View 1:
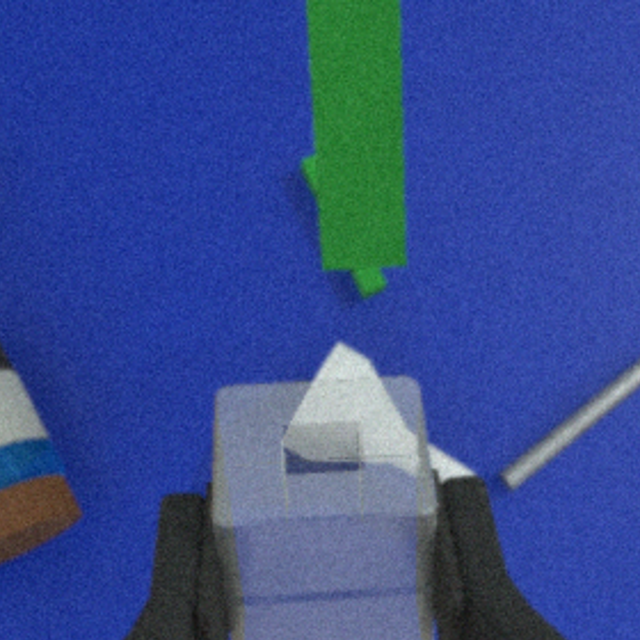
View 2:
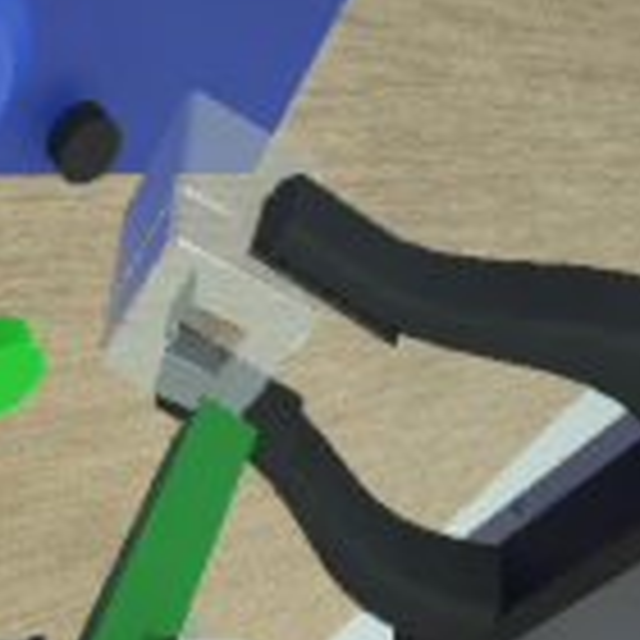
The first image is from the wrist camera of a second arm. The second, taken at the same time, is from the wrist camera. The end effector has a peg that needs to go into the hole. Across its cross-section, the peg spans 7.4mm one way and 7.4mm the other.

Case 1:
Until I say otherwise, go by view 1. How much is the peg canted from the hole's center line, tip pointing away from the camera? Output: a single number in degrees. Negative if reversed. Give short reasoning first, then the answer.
Tip at x=362, y=254
10 mm back along its center line: x=357, y=141
If it were straight, that would be at x=359, y=151
The difference has a component of 13.1 px farther from the camera
At about 5.67 px/mm, that's 13.1 / 5.67 = 2.3 mm
Its rear end leans asin(2.3 / 10) = 13° that way, so its tip points closer to the camera
Answer: -13
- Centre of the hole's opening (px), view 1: x=320, y=444
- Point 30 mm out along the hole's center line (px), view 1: x=303, y=175
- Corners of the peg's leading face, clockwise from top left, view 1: x=320, y=243, x=399, y=239, x=406, y=265, x=322, y=270
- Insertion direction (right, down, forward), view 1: [0.01, 0.69, 0.72]
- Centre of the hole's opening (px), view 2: x=204, y=342
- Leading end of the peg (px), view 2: x=214, y=433
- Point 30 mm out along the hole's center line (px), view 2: x=189, y=508
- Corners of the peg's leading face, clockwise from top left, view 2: x=204, y=394, x=258, y=430, x=223, y=470, x=172, y=436
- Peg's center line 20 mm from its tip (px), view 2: x=166, y=545
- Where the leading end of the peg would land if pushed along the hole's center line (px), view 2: x=223, y=315
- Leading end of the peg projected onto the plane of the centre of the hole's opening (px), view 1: x=367, y=441
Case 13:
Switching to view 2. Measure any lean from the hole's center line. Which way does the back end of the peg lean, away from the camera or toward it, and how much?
Toward the camera, 6 degrees.
